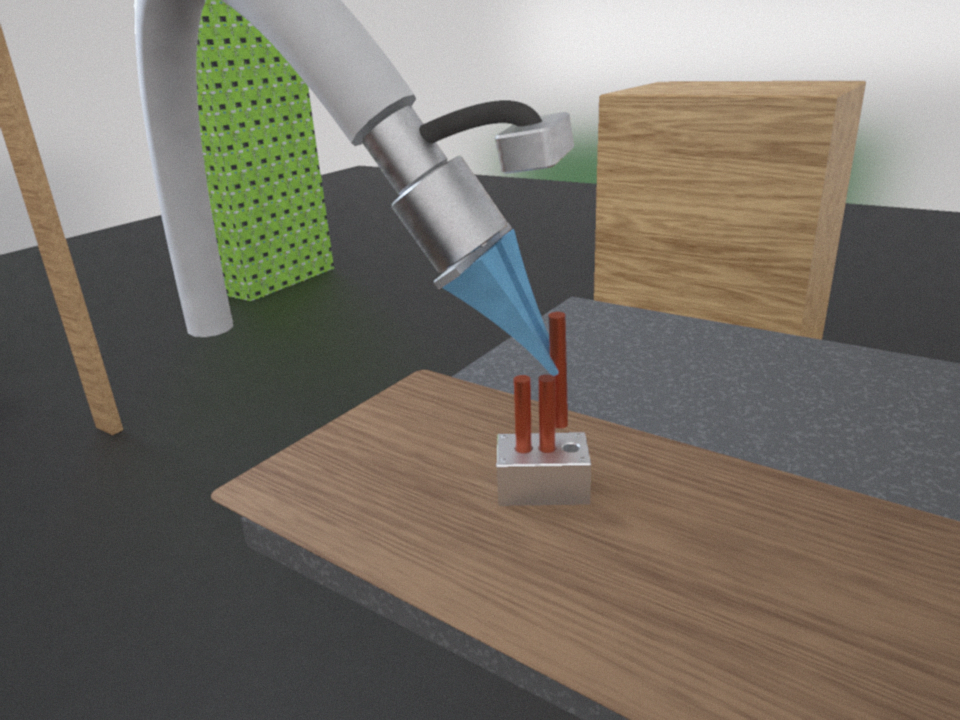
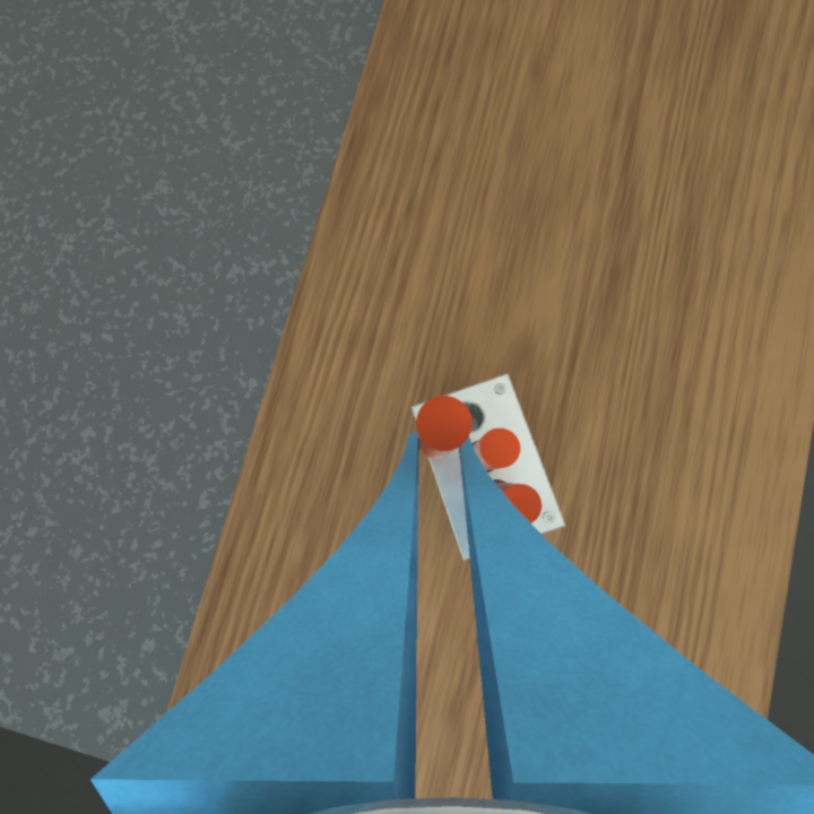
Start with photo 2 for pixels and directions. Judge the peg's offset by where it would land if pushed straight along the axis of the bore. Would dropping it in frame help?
No

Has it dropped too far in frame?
Yes

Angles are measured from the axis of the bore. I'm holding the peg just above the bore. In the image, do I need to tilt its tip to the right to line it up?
Yes

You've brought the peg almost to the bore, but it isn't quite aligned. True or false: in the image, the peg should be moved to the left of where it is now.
False

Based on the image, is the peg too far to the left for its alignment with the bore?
Yes
